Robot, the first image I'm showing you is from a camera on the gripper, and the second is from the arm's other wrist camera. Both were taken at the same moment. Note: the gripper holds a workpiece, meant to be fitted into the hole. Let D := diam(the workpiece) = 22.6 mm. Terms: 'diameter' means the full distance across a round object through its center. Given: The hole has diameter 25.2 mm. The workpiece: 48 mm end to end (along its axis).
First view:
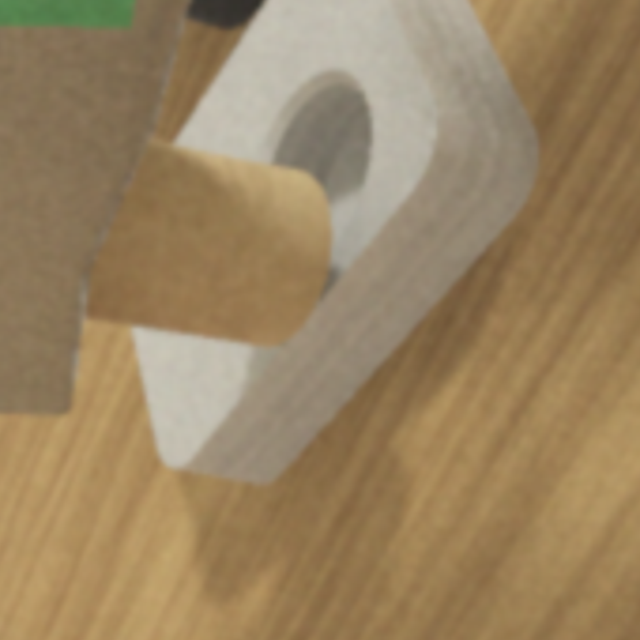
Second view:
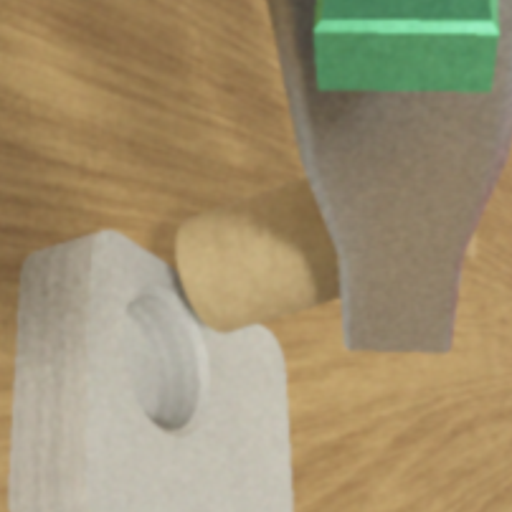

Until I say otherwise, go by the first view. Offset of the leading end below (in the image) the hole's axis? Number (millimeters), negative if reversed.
12

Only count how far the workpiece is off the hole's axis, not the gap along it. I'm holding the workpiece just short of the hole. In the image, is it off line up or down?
down

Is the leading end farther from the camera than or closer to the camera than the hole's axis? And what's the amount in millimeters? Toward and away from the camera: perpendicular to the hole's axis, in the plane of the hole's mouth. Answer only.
11 mm closer

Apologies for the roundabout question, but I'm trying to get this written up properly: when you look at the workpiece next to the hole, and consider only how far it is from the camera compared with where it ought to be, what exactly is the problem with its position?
It's too close to the camera

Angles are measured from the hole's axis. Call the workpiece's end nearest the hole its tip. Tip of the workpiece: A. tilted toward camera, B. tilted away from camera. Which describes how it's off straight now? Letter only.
B

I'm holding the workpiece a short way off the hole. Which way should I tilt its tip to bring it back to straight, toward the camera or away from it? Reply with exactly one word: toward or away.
toward

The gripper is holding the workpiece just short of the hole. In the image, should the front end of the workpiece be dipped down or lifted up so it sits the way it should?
down

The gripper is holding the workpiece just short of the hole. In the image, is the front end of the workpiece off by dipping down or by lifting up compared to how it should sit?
up
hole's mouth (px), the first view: [306, 173]
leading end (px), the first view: [277, 259]
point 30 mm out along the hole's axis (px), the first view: [106, 119]
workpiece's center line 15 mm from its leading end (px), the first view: [174, 240]
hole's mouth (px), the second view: [169, 360]
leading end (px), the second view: [208, 275]
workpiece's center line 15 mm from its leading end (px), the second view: [280, 251]
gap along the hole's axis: 7 mm
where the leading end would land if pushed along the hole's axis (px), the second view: [176, 284]
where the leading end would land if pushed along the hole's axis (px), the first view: [325, 271]

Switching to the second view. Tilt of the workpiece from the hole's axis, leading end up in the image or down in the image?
down

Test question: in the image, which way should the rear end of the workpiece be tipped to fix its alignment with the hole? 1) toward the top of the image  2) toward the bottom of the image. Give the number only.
2

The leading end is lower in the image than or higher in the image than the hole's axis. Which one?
higher
